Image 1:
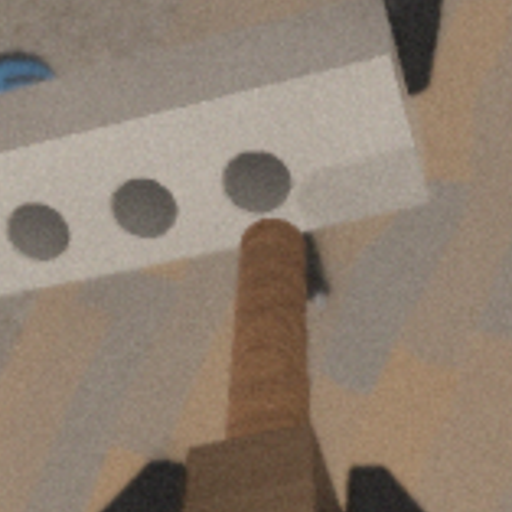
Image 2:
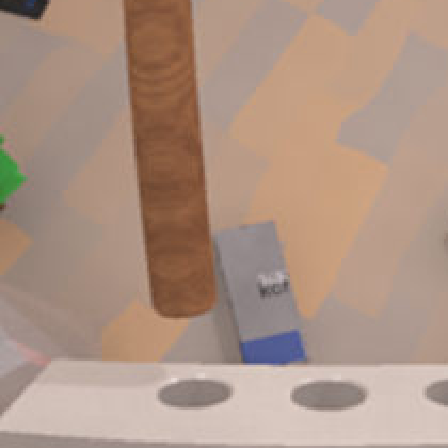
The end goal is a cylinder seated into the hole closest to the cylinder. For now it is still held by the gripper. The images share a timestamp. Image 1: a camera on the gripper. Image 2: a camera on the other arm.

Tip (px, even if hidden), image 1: (272, 243)
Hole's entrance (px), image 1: (257, 183)
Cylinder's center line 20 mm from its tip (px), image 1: (270, 328)
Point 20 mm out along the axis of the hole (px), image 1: (240, 256)
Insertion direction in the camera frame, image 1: [0.08, -0.31, 0.95]
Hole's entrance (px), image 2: (194, 390)
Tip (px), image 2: (185, 310)
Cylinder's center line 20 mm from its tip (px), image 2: (168, 148)
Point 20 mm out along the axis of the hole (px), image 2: (185, 228)
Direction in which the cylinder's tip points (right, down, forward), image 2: [0.07, 0.98, 0.19]
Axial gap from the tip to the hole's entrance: 8.7 mm
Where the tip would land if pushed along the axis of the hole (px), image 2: (189, 374)
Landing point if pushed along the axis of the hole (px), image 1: (277, 212)
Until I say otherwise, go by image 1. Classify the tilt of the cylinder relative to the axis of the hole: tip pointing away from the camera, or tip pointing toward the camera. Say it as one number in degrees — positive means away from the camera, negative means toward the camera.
1
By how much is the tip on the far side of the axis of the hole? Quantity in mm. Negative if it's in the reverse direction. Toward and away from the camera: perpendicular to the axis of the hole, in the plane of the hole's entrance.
3.7
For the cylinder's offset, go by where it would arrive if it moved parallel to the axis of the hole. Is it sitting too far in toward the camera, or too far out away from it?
Too far out away from it
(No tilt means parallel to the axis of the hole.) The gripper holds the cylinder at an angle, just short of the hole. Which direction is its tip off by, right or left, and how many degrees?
Left, 4 degrees
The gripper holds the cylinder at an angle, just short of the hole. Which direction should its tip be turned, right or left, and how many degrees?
Right, 4 degrees
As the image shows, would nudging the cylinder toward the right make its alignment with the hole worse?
Yes
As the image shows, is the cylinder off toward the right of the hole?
Yes
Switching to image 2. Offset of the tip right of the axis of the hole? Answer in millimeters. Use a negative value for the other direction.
-0.4
